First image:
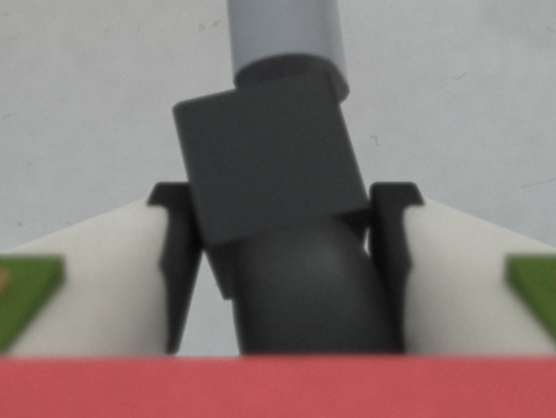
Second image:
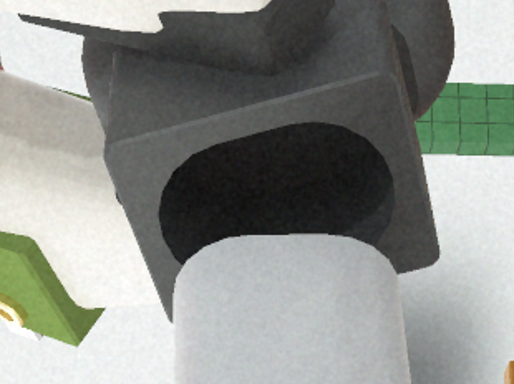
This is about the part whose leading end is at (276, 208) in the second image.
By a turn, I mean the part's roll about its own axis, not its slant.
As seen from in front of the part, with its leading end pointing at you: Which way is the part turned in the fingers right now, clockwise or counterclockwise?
Clockwise
